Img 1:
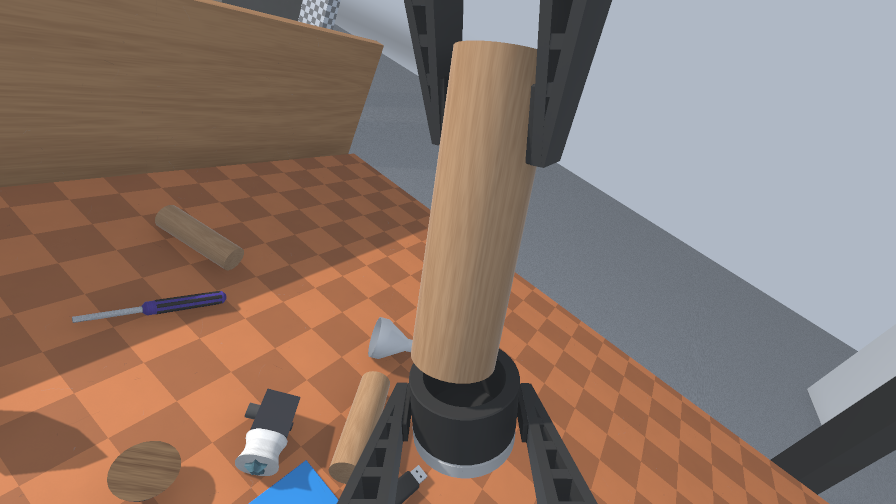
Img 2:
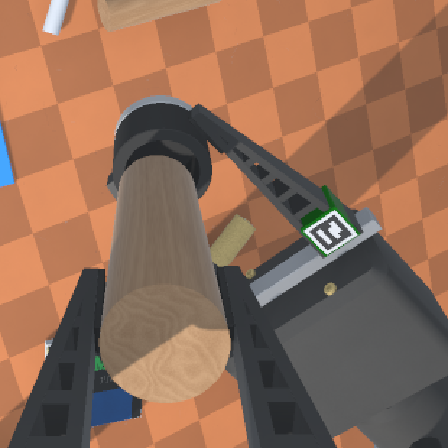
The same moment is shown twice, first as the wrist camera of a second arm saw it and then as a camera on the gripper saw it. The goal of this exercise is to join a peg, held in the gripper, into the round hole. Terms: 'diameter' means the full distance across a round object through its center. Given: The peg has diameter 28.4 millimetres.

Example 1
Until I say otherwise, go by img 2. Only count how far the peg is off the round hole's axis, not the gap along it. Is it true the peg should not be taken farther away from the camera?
Yes
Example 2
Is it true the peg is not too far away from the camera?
No
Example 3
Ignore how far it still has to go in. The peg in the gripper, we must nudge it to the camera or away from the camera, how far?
To the camera, 3.0 mm.
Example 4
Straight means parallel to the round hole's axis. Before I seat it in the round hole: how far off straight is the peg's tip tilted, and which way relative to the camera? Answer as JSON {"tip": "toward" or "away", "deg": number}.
{"tip": "away", "deg": 14}
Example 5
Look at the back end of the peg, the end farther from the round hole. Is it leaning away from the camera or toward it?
Toward it
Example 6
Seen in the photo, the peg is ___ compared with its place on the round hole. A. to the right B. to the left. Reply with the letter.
B
